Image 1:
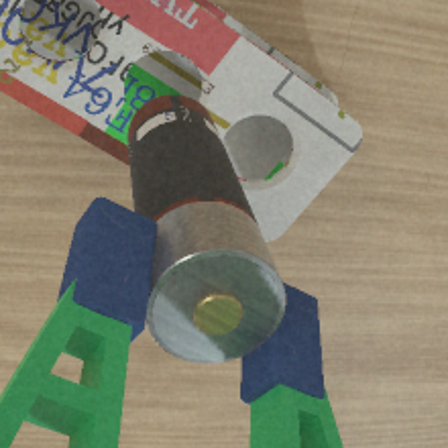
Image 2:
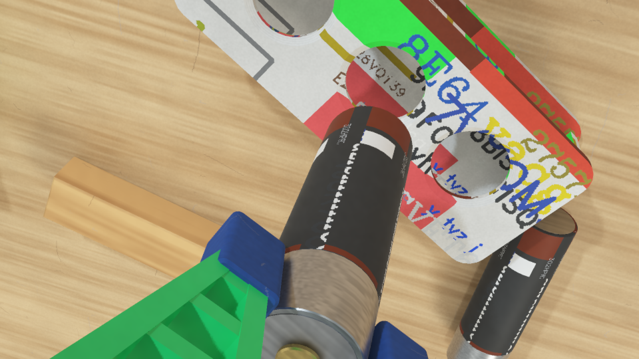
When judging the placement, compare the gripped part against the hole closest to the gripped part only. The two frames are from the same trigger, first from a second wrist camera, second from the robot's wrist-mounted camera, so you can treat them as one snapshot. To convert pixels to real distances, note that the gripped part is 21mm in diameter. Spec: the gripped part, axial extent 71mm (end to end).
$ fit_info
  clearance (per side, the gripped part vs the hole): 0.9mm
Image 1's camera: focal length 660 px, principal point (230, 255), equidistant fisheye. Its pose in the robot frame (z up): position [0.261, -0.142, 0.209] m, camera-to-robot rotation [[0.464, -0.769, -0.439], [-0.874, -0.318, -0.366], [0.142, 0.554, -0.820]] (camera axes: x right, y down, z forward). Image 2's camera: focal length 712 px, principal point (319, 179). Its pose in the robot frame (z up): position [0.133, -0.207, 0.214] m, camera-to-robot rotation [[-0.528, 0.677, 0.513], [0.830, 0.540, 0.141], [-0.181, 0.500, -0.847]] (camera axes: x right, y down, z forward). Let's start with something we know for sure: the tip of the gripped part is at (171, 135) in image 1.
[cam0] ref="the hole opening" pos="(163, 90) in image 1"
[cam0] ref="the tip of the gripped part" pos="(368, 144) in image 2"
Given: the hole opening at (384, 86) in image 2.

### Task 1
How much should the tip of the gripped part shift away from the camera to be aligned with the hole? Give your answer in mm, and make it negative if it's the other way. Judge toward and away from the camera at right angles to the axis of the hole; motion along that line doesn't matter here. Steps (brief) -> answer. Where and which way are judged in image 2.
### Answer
Image 2: tip at (368, 144), hole at (384, 86)
Image 1: tip at (171, 135), hole at (163, 90)
Let g be the gap along the axis, d the offset away from image 2's camera, and s the offset to the right in image 2
s ≈ 0.0 mm
In image 2 it looks 14.2 mm out along the axis: 0.4 g + 0.92 d = 14.2
In image 1 it looks 11.1 mm out along the axis: 0.34 g - 0.92 d - 0.21 s = 11.1
Solving: g = 34.2 mm, d = 0.6 mm
Final answer: -0.6

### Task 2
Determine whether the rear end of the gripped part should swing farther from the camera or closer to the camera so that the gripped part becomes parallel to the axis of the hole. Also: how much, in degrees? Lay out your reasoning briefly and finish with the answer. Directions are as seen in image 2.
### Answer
Tip at (368, 144)
50 mm back along its center line: (325, 278)
If it were straight, that would be at (334, 272)
The difference has a component of 7.9 px farther from the camera
At about 4.34 px/mm, that's 7.9 / 4.34 = 1.8 mm
Its rear end leans asin(1.8 / 50) = 2° that way, so its tip points closer to the camera
Final answer: closer, 2 degrees

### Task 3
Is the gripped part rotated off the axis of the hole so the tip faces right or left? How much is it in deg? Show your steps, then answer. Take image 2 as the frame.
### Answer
Tip at (368, 144)
50 mm back along its center line: (325, 278)
If it were straight, that would be at (334, 272)
The difference has a component of 7.3 px left
At about 5.57 px/mm, that's 7.3 / 5.57 = 1.3 mm
Its rear end leans asin(1.3 / 50) = 1° that way, so its tip points right
Final answer: right, 1 degree
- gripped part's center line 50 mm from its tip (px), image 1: (198, 242)
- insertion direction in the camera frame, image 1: [-0.14, -0.55, 0.82]
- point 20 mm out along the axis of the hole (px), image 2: (376, 117)
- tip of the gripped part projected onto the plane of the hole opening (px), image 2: (383, 88)
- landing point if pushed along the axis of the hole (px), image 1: (163, 88)

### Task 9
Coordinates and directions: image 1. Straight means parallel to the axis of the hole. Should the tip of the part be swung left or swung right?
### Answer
It should be swung right.

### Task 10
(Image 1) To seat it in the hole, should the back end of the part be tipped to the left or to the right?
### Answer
left
